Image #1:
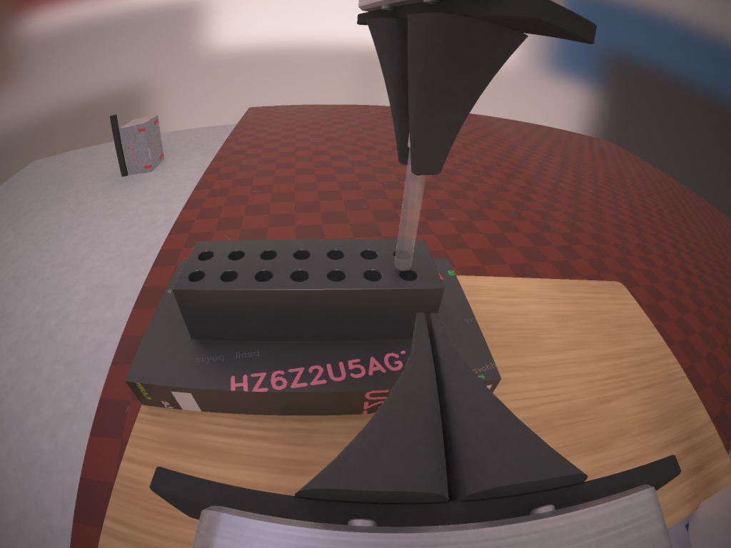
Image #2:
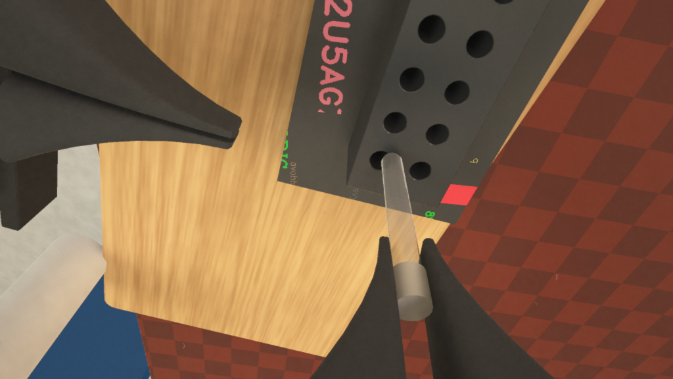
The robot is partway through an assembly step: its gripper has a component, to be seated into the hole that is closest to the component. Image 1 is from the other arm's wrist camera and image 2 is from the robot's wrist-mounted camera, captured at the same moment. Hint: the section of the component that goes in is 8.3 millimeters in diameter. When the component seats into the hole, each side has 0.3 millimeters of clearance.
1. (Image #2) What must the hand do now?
Move the component 4 mm left and 1 mm farther from the camera. Then push it straight in.
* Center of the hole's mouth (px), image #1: [408, 274]
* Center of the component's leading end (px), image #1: [402, 266]
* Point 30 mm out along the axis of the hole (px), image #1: [417, 220]
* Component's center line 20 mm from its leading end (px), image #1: [407, 231]
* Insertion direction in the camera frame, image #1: [-0.07, 0.79, 0.61]
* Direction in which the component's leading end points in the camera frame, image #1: [-0.07, 0.79, 0.61]
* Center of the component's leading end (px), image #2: [391, 161]
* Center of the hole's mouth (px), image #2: [380, 160]
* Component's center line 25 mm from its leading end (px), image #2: [396, 198]
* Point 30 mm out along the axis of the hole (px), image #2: [384, 205]
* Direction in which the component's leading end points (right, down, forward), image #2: [0.04, -0.58, 0.82]
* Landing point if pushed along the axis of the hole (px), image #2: [391, 157]
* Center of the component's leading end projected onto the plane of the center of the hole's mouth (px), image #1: [401, 270]
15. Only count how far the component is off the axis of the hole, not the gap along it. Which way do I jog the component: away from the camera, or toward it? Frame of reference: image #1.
toward
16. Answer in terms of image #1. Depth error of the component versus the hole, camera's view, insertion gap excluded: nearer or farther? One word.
farther
